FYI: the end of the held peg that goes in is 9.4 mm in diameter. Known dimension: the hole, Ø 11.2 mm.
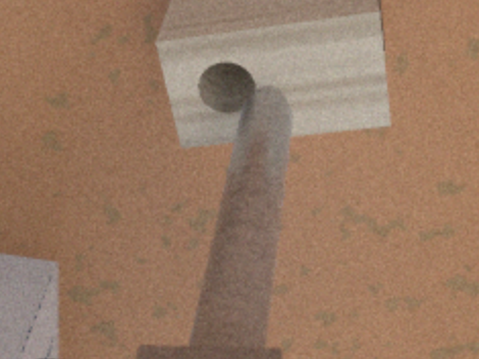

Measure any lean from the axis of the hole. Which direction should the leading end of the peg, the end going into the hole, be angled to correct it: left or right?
left
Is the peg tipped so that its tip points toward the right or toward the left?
Its tip points toward the right.
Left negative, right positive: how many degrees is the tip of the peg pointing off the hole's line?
3°
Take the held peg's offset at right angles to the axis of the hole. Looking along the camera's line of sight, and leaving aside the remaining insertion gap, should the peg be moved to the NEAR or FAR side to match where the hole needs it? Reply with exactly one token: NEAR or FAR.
FAR
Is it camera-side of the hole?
Yes.
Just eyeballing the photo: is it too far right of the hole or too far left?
It's too far right.
